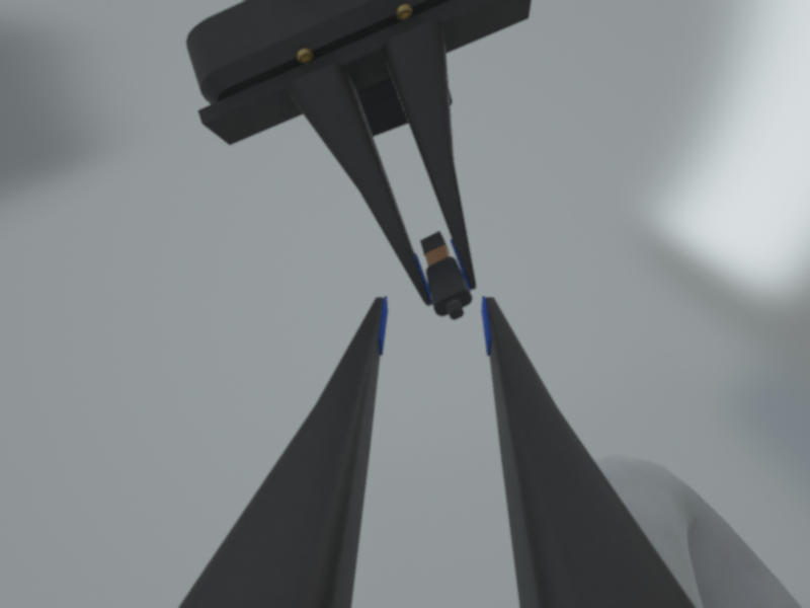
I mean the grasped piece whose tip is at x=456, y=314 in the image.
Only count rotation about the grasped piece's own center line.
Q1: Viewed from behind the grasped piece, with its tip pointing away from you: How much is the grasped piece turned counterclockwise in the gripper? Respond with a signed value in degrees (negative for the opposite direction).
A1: -6
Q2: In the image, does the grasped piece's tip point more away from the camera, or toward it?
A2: Toward
